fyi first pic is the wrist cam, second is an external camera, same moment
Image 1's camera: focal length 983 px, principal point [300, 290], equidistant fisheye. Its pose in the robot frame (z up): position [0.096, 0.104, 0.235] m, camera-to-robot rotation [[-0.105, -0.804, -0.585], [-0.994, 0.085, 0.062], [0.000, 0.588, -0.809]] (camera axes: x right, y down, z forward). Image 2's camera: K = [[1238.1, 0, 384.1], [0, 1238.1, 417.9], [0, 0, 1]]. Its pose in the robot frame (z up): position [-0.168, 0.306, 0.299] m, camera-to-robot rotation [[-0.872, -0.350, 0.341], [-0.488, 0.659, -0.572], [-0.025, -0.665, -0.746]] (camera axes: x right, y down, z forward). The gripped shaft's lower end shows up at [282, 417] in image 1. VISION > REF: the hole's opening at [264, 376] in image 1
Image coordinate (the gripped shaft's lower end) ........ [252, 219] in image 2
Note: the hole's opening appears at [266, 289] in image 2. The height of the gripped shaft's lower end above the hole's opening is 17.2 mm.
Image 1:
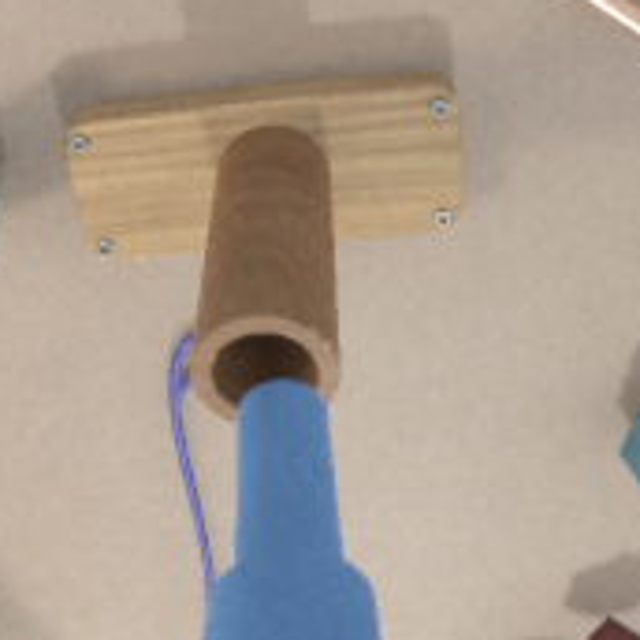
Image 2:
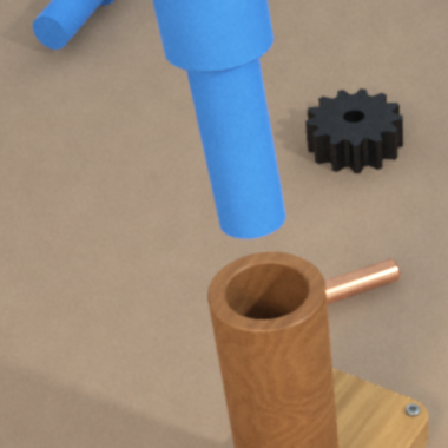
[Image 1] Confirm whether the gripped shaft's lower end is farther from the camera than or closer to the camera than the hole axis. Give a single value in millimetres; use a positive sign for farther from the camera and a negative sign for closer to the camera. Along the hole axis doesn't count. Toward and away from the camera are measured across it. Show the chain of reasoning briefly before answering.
Image 1: tip at [282, 417], hole at [264, 376]
Image 2: tip at [252, 219], hole at [266, 289]
Let g be the gap along the axis, d the offset away from image 1's camera, and s the offset to the right in image 1
s ≈ 3.5 mm
In image 1 it looks 7.2 mm out along the axis: 0.66 g + 0.75 d - 0.01 s = 7.2
In image 2 it looks 17.0 mm out along the axis: 0.74 g - 0.48 d + 0.46 s = 17.0
Solving: g = 17.2 mm, d = -5.5 mm
Answer: -5.5

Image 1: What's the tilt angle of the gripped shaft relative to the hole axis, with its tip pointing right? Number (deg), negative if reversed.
-2

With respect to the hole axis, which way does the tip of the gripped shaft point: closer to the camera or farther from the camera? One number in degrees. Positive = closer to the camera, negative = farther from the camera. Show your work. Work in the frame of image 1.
If it were straight, the gripped shaft would be seen about 43° from end-on
It's seen about 37° from end-on
Its tail end leans 43 - 37 = 6° closer to the camera, so its tip points farther from the camera
Answer: -6

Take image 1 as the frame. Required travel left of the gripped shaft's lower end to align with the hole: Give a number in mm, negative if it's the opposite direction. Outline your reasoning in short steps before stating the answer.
Tip at [282, 417], hole at [264, 376]
Gap along the axis ≈ 17.2 mm
Pushed straight in, it lands at [283, 355]
Its miss has a component of 18.5 px right
Scale that way ≈ 5.23 px/mm
Offset = 18.5 / 5.23 = 3.5 mm
Answer: 3.5
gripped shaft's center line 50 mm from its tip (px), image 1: [293, 635]
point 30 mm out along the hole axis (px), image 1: [260, 491]
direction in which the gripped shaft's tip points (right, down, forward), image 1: [-0.04, -0.50, 0.87]
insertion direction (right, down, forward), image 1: [0.00, -0.59, 0.81]
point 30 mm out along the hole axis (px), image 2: [254, 192]
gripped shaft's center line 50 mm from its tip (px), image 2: [214, 22]
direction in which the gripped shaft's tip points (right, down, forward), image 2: [0.09, 0.73, 0.67]
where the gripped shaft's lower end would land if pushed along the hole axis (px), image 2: [259, 273]

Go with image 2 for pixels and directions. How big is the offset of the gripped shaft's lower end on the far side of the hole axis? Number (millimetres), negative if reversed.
6.3

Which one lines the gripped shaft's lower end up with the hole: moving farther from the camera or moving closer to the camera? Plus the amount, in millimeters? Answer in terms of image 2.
closer, 6.3 mm
